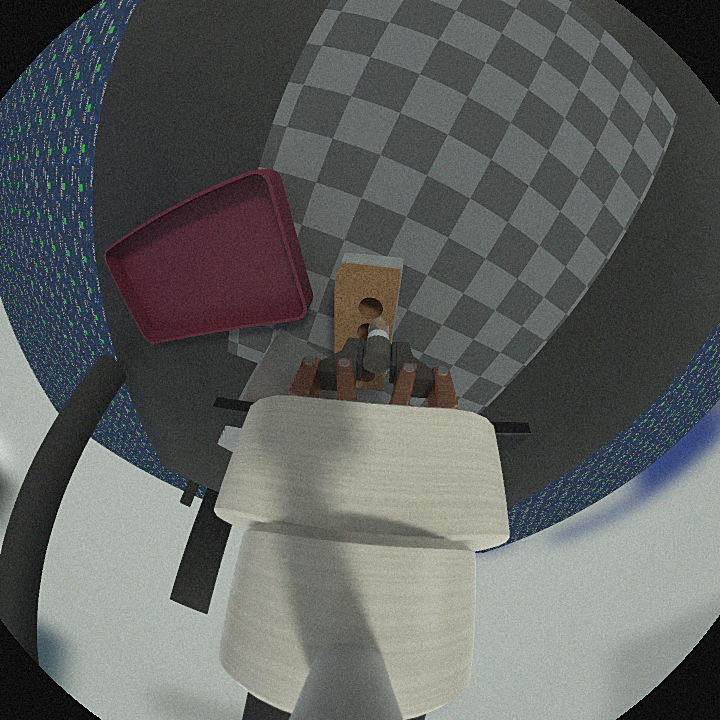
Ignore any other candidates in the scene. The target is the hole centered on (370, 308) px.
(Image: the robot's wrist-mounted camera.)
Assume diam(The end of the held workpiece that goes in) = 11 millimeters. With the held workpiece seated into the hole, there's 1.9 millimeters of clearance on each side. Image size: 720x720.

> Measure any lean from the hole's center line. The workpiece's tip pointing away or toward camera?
toward
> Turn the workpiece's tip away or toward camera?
away
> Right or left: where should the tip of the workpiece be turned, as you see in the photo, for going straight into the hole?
right
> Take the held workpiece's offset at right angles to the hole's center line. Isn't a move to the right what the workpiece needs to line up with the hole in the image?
No
